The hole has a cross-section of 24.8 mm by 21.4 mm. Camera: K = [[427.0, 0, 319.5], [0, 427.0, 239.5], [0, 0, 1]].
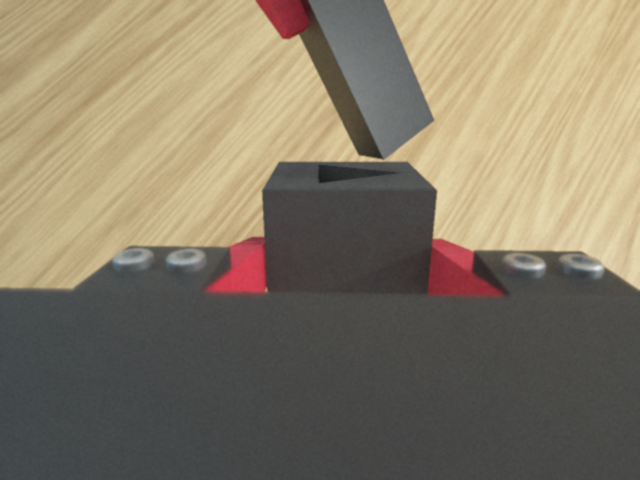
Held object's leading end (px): [391, 145]
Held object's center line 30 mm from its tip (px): [337, 27]
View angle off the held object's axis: 79 degrees
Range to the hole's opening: 11.1 cm
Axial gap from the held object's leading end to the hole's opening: 6.9 mm
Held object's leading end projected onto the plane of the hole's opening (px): [390, 172]
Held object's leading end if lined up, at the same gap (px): [346, 145]
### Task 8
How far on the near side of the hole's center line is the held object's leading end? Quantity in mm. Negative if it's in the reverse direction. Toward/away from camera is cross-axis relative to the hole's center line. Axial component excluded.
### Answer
-1.7
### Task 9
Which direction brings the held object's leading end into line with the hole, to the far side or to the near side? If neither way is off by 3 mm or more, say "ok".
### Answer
ok
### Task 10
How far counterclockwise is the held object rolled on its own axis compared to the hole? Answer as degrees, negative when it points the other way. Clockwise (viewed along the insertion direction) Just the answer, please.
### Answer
13
